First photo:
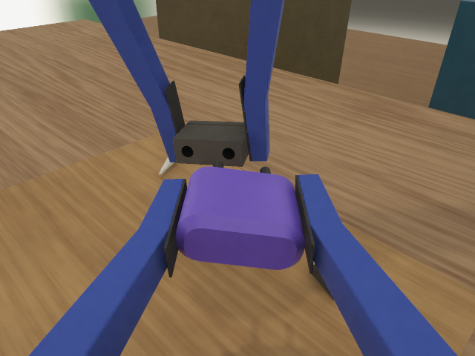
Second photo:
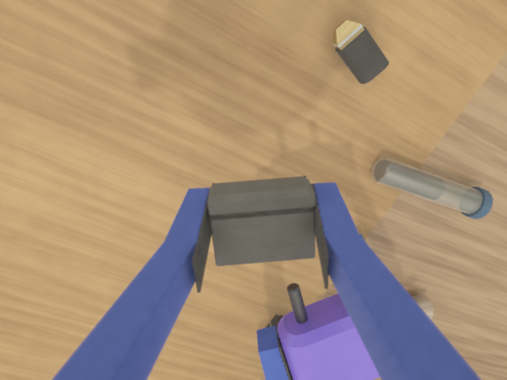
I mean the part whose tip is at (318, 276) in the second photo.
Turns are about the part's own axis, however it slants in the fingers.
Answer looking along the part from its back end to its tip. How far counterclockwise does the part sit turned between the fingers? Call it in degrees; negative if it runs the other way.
-10
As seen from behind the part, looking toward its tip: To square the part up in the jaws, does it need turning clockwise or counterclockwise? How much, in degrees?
10° counterclockwise
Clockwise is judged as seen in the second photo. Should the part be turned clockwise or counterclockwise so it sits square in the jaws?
clockwise
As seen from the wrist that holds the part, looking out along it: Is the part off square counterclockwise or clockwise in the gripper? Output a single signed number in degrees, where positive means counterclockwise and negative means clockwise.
-10
